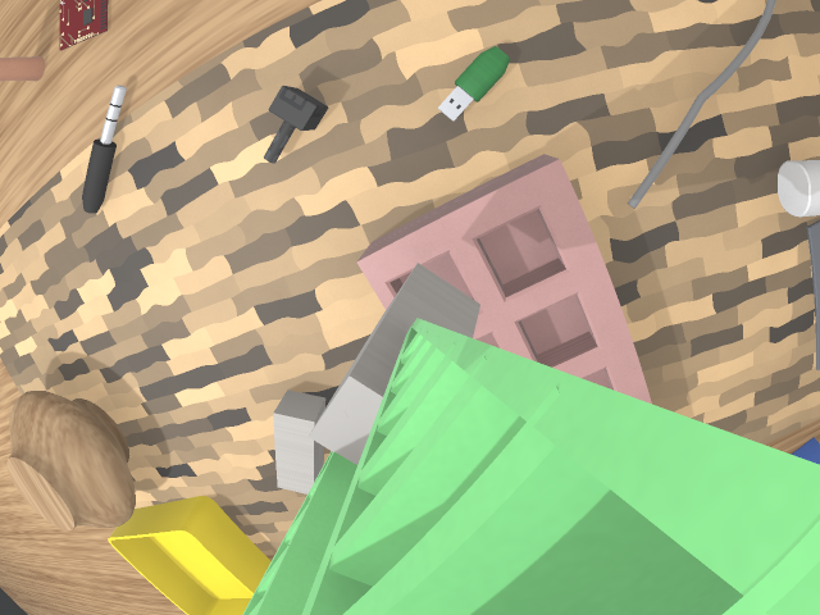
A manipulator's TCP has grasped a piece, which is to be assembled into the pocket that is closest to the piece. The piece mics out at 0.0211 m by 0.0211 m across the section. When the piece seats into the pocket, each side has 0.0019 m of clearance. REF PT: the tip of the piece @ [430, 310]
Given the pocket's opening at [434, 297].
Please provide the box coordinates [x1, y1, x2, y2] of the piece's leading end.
[382, 262, 480, 353]
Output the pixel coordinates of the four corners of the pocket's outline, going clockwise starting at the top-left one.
[389, 283], [449, 253], [479, 311], [421, 337]
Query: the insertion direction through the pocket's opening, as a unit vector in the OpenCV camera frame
[0.11, -0.38, 0.92]
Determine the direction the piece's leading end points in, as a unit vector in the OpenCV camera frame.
[0.24, -0.46, 0.85]
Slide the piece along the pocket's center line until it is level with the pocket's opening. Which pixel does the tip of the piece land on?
[436, 271]
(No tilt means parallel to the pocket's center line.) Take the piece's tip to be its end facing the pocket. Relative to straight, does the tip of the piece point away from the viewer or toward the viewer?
toward
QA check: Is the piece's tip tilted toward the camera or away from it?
The tip is tilted 6° toward the camera.
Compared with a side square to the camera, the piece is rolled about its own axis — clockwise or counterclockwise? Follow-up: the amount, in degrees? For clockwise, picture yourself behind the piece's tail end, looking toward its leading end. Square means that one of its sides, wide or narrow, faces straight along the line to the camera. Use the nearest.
clockwise, 11 deg
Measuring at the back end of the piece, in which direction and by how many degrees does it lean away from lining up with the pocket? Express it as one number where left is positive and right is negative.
+7°
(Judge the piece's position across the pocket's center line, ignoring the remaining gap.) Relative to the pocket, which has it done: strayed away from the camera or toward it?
toward
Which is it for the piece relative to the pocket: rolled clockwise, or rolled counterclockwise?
counterclockwise
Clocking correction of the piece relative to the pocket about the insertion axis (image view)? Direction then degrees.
CW 29 deg
